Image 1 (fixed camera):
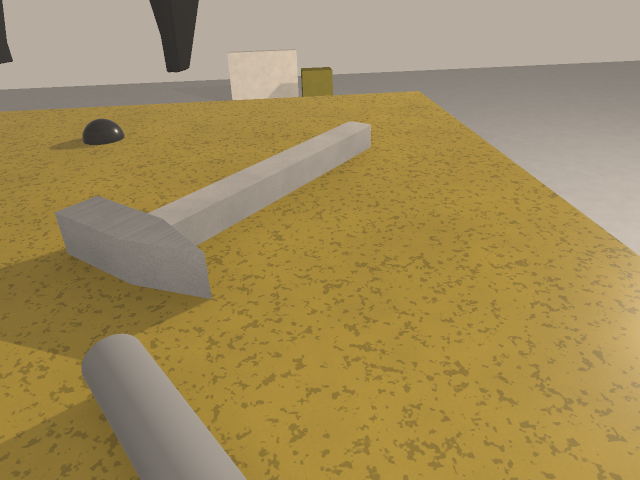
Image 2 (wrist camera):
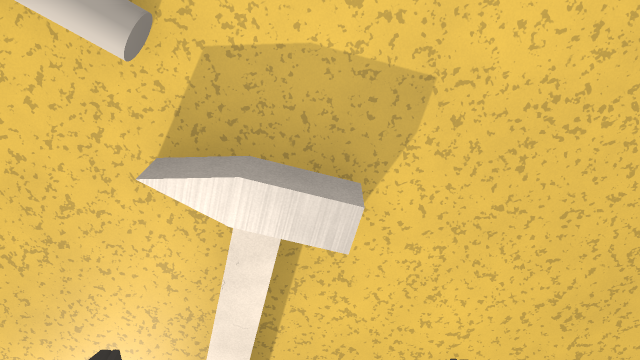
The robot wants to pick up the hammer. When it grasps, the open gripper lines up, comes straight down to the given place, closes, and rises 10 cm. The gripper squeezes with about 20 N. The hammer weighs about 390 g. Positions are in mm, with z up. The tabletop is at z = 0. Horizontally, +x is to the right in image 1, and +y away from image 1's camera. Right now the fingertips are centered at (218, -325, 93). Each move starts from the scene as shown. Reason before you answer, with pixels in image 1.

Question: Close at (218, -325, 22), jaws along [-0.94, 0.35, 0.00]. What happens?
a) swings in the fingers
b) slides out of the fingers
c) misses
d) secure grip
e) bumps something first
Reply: Open fingertips: (50, 200) and (198, 224)
Their height above the table: 22 mm
Way in: clear.
The fingers overlap it by 3 mm from their tips.
They meet a corner or a slope.
That's too steep for friction to hold.
Answer: b

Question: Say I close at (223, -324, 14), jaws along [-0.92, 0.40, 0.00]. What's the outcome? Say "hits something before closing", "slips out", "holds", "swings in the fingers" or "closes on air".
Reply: Open fingertips: (68, 210) and (208, 239)
Their height above the table: 14 mm
Way in: clear.
The fingers overlap it by 11 mm from their tips.
Width at the pads: 54 mm
Once gripped, the pads press on it about 10° from head-on.
Weight: about 390 g
Center of mass: (152, 231), 17 mm horizontally from the middle of where it's gripped
The pads can hold that.
Answer: holds
